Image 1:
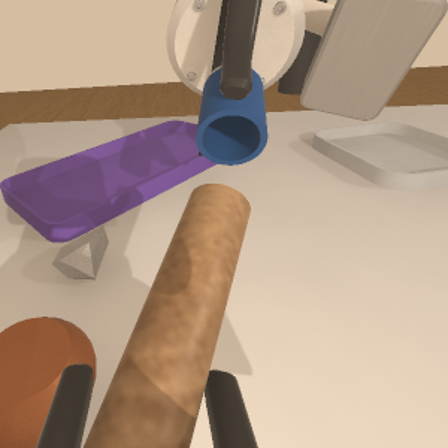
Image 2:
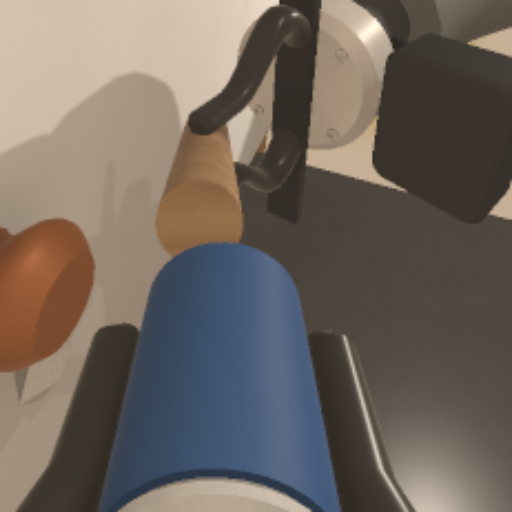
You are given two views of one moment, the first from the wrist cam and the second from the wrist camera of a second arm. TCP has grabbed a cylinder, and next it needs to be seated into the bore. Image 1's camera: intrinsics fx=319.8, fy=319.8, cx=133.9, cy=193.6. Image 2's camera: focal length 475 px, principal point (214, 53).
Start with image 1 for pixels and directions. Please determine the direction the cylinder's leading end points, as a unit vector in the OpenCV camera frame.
[0.40, -0.70, 0.59]
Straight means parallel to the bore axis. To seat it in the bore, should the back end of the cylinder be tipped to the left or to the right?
right
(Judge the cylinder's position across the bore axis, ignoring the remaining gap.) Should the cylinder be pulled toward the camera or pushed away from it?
pulled
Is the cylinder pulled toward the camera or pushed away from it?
pushed
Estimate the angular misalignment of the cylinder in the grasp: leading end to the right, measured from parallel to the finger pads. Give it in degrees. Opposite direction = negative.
+21
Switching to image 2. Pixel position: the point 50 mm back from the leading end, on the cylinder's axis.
(203, 158)
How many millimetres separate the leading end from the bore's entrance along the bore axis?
24.5 mm
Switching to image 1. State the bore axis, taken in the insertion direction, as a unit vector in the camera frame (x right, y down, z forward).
[0.22, -0.72, 0.66]
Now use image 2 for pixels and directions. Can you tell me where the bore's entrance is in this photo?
(223, 309)
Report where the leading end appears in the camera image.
(199, 223)
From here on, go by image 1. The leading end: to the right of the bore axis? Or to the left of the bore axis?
Left
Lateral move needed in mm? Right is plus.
2.4 mm
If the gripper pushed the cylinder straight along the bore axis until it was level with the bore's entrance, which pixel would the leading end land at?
(222, 151)
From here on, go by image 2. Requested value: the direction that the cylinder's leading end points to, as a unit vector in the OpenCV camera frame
[0.00, 0.03, -1.00]
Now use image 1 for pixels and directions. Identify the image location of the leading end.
(219, 205)
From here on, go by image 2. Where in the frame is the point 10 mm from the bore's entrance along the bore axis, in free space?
(224, 264)
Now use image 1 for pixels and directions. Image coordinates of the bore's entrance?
(230, 139)
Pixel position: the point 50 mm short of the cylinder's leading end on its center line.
(156, 389)
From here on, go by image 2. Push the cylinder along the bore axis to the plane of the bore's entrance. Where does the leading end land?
(188, 318)
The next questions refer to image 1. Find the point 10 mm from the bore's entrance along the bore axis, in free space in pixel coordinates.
(229, 159)
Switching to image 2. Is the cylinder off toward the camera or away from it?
away
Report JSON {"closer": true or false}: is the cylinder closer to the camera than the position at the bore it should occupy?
{"closer": false}
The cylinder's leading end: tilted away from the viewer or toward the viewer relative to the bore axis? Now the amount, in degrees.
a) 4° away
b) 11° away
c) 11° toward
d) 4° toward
c
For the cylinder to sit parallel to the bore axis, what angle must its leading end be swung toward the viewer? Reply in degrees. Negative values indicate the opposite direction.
-11
